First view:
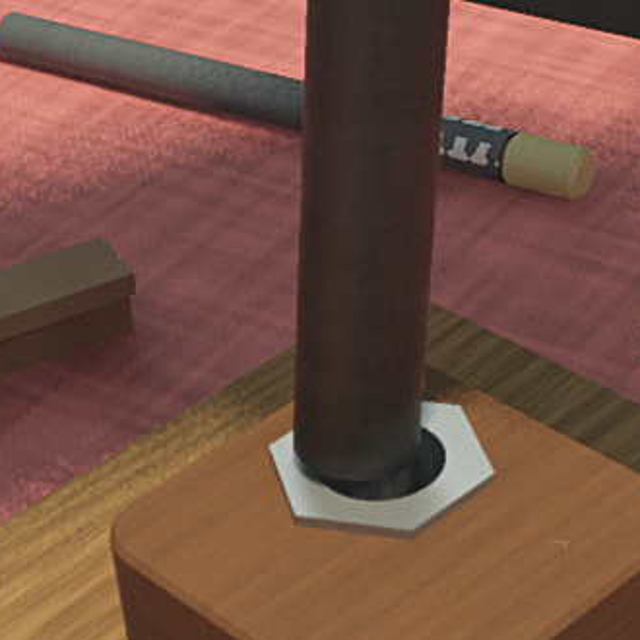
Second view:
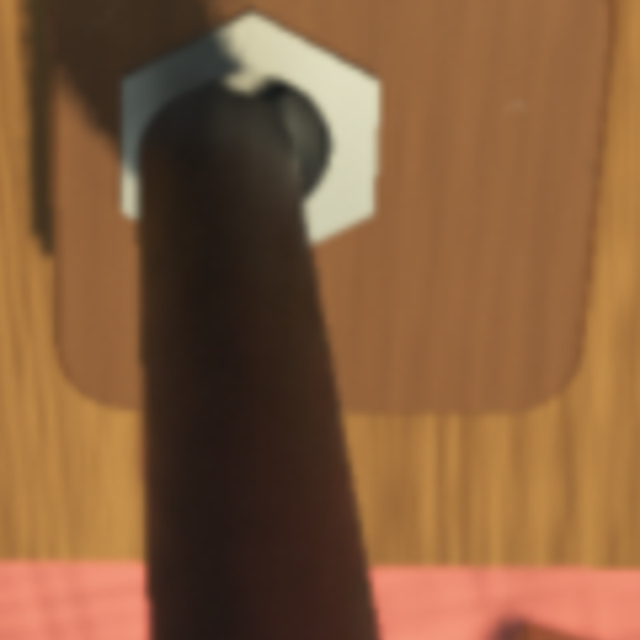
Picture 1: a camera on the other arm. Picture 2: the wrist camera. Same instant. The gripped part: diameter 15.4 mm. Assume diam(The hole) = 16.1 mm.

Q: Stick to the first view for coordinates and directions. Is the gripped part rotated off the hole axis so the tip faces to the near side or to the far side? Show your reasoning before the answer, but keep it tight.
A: If it were straight, the gripped part would be seen about 52° from end-on
It's seen about 56° from end-on
Its rear end leans 56 - 52 = 4° to the far side, so its tip points to the near side
=> Near side

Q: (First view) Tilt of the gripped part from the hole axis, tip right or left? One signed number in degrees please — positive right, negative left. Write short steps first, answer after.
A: Tip at [355, 444]
50 mm back along its center line: [375, 63]
If it were straight, that would be at [324, 78]
The difference has a component of 51.3 px right
At about 9.26 px/mm, that's 51.3 / 9.26 = 5.5 mm
Its rear end leans asin(5.5 / 50) = 6° that way, so its tip points left
=> -6

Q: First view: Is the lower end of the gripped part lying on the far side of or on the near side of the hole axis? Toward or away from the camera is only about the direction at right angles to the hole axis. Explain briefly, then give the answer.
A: The first view: tip at [355, 444], hole at [379, 459]
The second view: tip at [215, 161], hole at [248, 148]
Let g be the gap along the axis, d the offset away from the first view's camera, and s the offset to the right in the first view
s ≈ -2.8 mm
In the first view it looks 2.0 mm out along the axis: 0.79 g + 0.62 d = 2.0
In the second view it looks 1.1 mm out along the axis: 0.46 g - 0.63 d - 0.63 s = 1.1
Solving: g = 1.1 mm, d = 1.8 mm
=> Far side
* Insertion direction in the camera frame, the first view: [0.11, 0.80, 0.59]
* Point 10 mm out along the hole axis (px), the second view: [250, 197]
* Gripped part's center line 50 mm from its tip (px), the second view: [237, 379]
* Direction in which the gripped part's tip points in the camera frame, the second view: [0.00, -0.41, 0.91]
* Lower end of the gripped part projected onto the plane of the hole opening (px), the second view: [215, 156]
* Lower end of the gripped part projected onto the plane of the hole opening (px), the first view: [356, 451]
